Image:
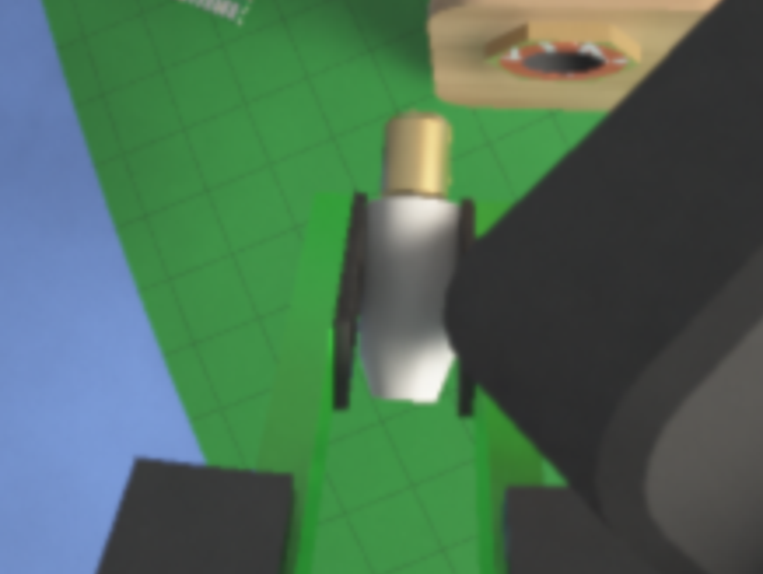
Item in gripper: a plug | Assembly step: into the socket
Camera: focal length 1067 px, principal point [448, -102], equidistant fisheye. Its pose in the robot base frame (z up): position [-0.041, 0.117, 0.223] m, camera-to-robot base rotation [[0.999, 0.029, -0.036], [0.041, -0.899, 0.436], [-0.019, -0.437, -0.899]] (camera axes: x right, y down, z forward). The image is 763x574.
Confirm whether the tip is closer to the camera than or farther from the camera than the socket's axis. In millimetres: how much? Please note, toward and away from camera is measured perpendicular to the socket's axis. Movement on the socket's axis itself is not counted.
30 mm farther

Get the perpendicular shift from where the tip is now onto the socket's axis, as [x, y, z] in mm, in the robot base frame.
[19.9, 0.0, 30.2]

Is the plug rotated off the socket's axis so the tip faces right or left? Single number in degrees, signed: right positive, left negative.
0.0

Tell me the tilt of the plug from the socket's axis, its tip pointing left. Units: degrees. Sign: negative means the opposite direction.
0.0

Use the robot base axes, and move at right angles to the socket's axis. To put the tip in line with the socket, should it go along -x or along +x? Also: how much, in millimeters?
20 mm +x

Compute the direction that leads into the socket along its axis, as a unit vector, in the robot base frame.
[0.00, 1.00, 0.00]
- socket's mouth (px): [563, 62]
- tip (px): [417, 117]
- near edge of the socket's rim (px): [566, 49]
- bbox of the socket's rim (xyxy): [521, 49, 605, 74]
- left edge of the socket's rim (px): [521, 61]

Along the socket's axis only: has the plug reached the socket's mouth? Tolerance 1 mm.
yes
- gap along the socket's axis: 0 mm
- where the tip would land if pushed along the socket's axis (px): [418, 116]
